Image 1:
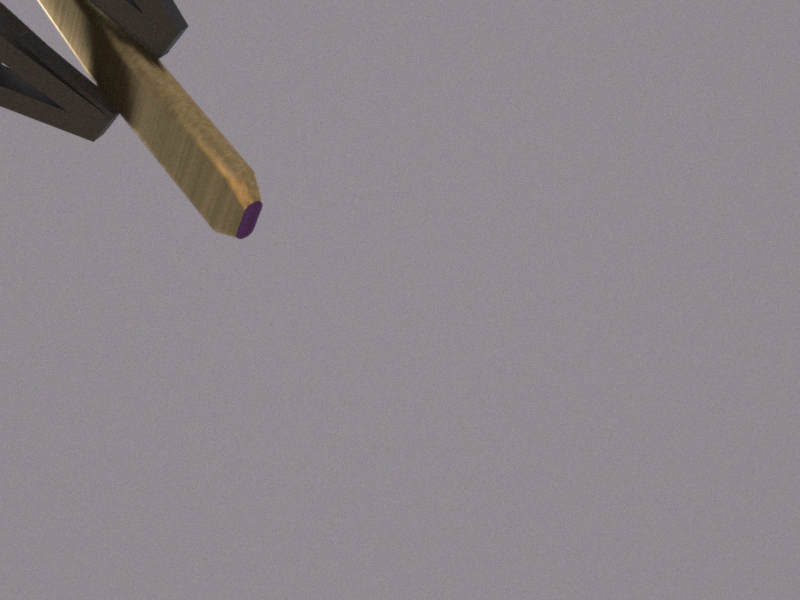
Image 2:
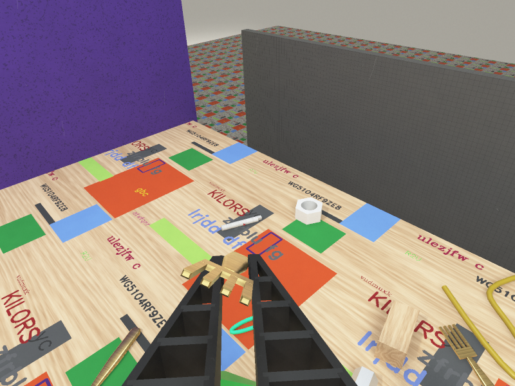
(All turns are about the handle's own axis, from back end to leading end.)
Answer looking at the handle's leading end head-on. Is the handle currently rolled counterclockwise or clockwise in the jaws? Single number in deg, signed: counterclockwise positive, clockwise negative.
26
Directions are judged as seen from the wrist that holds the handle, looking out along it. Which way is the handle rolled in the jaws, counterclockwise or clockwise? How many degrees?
Clockwise, 26°
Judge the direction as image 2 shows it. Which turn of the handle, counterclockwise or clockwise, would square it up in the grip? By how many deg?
Counterclockwise, 26°
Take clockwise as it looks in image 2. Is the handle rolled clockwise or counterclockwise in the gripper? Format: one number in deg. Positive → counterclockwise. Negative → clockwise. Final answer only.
-26
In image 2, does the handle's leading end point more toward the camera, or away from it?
Away
